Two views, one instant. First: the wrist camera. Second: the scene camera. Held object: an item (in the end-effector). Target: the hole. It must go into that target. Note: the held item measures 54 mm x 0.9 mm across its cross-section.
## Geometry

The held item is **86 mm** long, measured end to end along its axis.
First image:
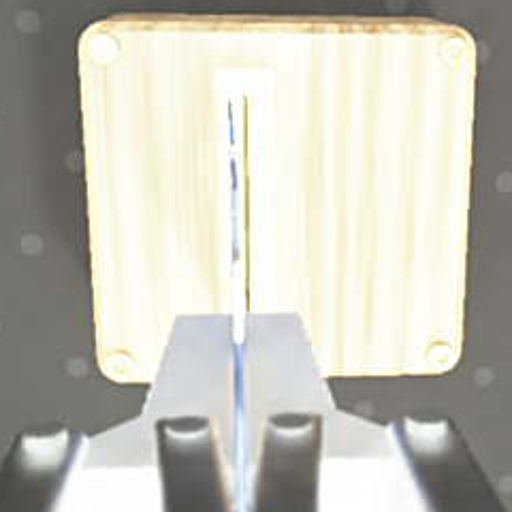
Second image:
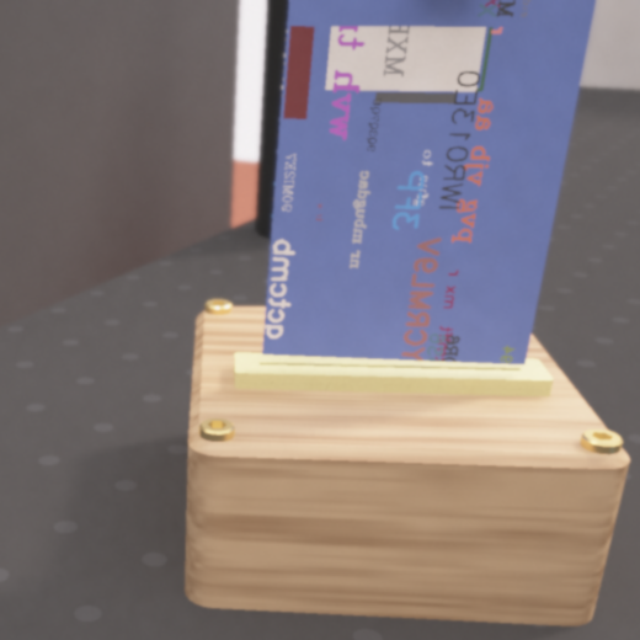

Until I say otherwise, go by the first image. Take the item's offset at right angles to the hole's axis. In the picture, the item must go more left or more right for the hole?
More right

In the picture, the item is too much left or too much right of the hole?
Too much left
